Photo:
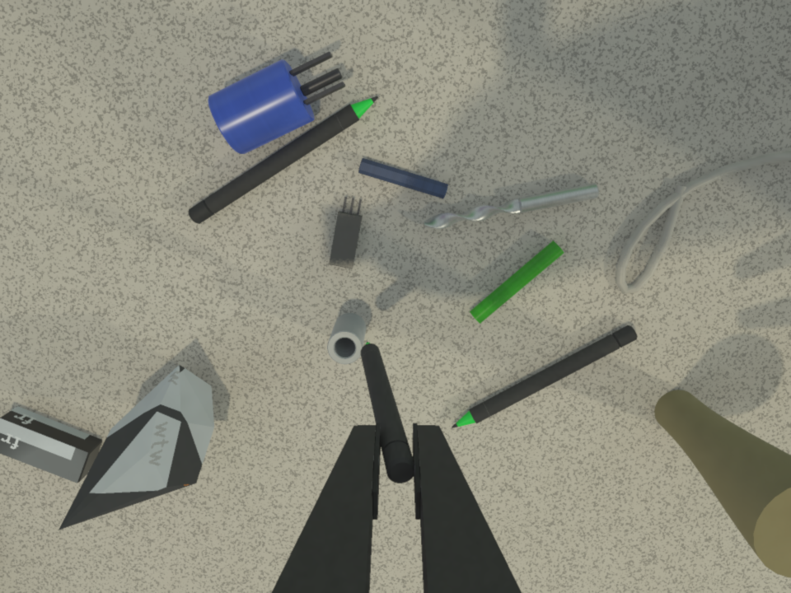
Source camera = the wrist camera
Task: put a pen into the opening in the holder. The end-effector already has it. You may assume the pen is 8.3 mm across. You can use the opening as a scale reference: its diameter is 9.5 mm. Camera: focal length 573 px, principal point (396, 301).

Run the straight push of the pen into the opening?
Not yet. Swing the pen's back end 8.3° to the left, pivoting on its leading end. Move the pen 9.4 mm to the left and 5.4 mm away from the viewer. Then guide it straight in.
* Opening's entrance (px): (344, 347)
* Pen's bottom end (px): (367, 342)
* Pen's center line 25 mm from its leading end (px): (373, 363)
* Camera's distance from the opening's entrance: 26.0 cm
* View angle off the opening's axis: 19.4°
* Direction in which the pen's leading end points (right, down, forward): [-0.14, -0.28, 0.95]
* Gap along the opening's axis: 2.1 mm
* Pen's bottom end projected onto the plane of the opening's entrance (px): (367, 341)
